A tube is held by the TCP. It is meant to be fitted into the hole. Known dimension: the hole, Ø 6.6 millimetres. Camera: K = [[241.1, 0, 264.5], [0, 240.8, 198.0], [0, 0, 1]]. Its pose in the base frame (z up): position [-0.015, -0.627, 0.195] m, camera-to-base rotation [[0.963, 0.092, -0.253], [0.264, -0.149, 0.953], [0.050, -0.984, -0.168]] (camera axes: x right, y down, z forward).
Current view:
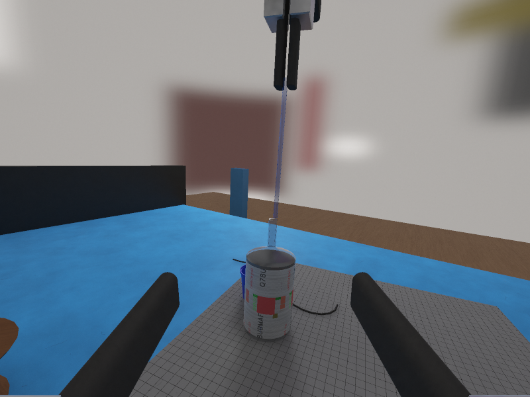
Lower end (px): (275, 217)
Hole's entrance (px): (273, 219)
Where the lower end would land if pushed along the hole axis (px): (275, 217)
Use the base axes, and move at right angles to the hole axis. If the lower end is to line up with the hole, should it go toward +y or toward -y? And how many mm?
Unclear from this view: somewhere between 19.0 mm -y and 5.0 mm -y. A closer look or another angle would help.
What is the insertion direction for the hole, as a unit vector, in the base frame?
[0.00, 0.00, -1.00]
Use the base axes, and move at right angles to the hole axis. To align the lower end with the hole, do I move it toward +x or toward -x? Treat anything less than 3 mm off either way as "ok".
ok
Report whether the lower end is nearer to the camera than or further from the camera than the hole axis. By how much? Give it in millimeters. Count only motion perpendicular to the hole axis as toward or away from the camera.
Hard to tell from this view: somewhere between 2.0 mm further and 20.0 mm further. I'd look again from closer, or from another side.
